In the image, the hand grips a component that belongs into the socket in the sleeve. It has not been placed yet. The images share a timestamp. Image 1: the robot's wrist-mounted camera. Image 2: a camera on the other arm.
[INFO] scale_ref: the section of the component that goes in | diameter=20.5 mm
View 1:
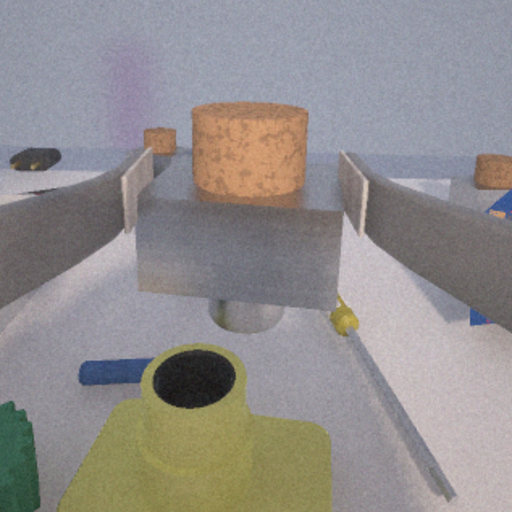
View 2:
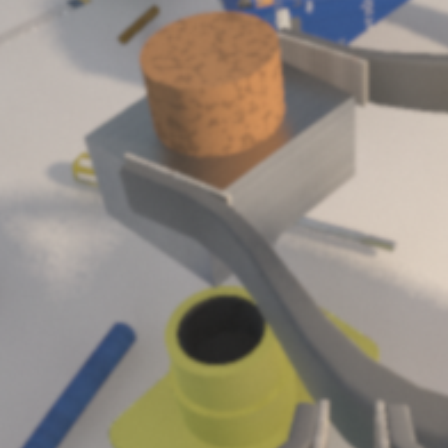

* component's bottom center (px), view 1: [246, 310]
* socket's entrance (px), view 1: [194, 376]
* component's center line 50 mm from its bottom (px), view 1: [249, 129]
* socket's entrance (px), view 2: [221, 329]
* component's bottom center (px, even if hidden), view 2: [237, 236]
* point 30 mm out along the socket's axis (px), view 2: [201, 246]
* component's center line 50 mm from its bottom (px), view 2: [211, 66]
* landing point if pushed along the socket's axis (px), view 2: [247, 289]
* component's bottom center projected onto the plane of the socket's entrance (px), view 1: [245, 372]
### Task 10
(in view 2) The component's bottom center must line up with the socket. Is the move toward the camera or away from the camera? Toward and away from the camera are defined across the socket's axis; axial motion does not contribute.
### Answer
toward
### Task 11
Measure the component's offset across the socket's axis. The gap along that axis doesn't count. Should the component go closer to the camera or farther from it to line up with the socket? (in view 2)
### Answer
Closer
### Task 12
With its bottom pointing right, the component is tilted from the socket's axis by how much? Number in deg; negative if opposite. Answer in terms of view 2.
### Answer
-1
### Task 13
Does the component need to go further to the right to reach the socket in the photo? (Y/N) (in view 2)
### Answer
N
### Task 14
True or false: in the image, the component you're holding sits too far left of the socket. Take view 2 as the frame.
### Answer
False
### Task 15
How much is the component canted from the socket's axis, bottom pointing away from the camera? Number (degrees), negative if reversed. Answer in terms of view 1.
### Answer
1
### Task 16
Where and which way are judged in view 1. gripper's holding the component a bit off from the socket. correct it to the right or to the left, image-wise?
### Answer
to the left
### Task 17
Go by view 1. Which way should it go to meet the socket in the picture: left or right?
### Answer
Left
